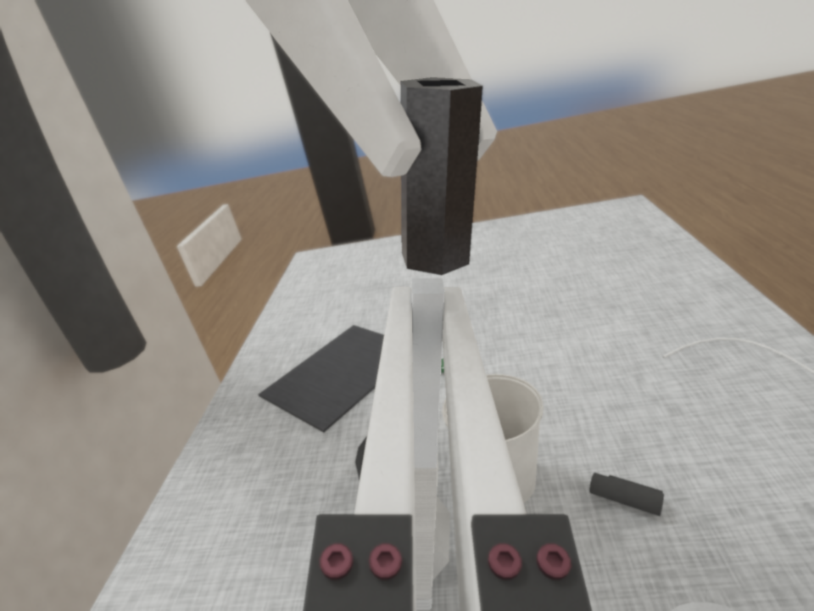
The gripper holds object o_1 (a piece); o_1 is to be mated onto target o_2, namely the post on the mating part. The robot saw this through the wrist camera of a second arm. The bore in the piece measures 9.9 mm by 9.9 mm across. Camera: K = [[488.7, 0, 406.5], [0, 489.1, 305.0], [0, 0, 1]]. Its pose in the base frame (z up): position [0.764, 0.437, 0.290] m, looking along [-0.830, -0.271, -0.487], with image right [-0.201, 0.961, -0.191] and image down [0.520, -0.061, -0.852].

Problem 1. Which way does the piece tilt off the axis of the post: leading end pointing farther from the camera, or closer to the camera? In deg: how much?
0 deg
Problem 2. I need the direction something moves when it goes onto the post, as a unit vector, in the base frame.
[0.00, -0.20, -0.98]
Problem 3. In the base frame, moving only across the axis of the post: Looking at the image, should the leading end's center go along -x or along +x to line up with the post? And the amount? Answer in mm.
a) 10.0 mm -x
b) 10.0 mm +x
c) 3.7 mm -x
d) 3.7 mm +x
c
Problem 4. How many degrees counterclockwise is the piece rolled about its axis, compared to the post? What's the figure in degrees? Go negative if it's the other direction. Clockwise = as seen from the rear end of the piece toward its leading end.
9
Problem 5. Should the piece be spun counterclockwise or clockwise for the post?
Clockwise
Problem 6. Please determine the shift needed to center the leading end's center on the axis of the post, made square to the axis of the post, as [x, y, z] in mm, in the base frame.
[-3.7, -2.3, 0.5]
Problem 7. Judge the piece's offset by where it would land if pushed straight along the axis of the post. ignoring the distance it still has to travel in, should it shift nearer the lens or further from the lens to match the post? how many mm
further from the lens, 4.0 mm
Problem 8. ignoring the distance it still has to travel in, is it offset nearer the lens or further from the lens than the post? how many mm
nearer the lens, 4.0 mm
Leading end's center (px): (434, 259)
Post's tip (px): (427, 285)
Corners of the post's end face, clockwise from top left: (411, 277), (442, 277), (444, 293), (412, 293)
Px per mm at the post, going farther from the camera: 1.7
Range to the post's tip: 14.6 cm
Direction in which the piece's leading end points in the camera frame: [0.00, 0.85, 0.53]
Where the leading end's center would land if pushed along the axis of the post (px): (433, 292)
